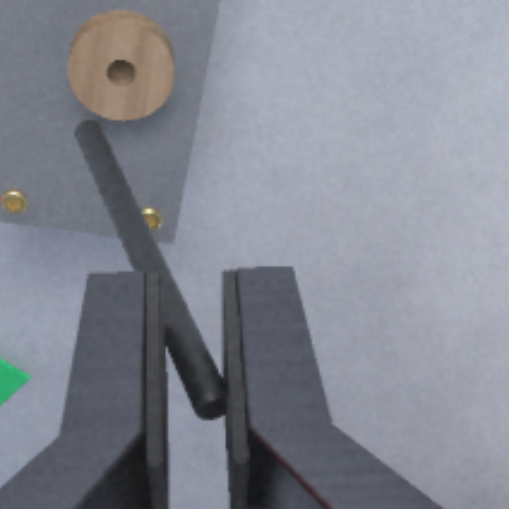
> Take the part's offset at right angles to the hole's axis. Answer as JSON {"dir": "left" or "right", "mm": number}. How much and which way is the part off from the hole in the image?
{"dir": "left", "mm": 4.3}
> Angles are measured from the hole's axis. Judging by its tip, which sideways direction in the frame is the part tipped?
Left
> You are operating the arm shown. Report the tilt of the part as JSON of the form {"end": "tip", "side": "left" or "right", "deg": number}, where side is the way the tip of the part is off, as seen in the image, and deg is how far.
{"end": "tip", "side": "left", "deg": 16}
